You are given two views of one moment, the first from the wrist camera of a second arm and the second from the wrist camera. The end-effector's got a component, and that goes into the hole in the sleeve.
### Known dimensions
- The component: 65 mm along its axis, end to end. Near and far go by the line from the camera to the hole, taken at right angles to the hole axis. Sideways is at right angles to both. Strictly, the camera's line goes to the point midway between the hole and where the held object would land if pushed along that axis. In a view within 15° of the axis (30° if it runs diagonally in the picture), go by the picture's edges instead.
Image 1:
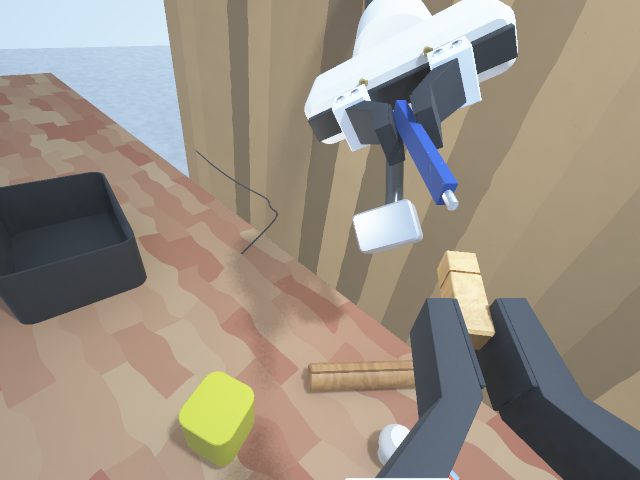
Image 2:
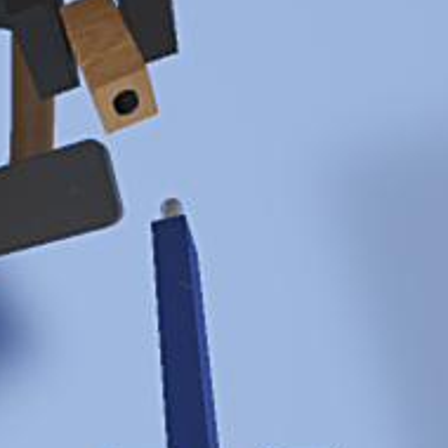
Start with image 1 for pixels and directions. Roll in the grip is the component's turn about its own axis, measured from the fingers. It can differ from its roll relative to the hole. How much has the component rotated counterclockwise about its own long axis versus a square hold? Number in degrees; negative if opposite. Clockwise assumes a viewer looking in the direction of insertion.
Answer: 31
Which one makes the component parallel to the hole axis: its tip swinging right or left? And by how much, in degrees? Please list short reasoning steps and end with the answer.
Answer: Tip at (453, 206)
50 mm back along its center line: (408, 126)
If it were straight, that would be at (435, 125)
The difference has a component of 26.9 px left
At about 2.59 px/mm, that's 26.9 / 2.59 = 10.4 mm
Its back end leans asin(10.4 / 50) = 12° that way, so its tip points right
Answer: Left, 12°
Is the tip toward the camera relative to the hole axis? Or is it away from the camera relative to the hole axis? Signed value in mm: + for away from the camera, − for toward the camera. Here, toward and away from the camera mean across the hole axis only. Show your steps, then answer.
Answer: Image 1: tip at (453, 206), hole at (455, 262)
Image 2: tip at (172, 207), hole at (125, 102)
Let g be the gap along the axis, d the offset away from image 1's camera, and s the offset to the right in image 1
s ≈ 2.6 mm
In image 1 it looks 17.3 mm out along the axis: 0.8 g - 0.6 d + 0.01 s = 17.3
In image 2 it looks 0.0 mm across the axis (right is positive): 0.5 d + 0.87 s = 0.0
Solving: g = 18.2 mm, d = -4.5 mm
Answer: -4.5
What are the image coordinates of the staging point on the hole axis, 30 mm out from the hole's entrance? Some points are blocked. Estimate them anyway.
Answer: (442, 194)
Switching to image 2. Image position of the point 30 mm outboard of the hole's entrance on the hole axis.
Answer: (189, 246)
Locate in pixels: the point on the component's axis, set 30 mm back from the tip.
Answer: (189, 394)
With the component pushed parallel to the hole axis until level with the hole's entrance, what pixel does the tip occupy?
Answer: (136, 125)
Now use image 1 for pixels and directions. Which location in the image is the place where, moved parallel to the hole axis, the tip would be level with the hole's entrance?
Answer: (463, 250)
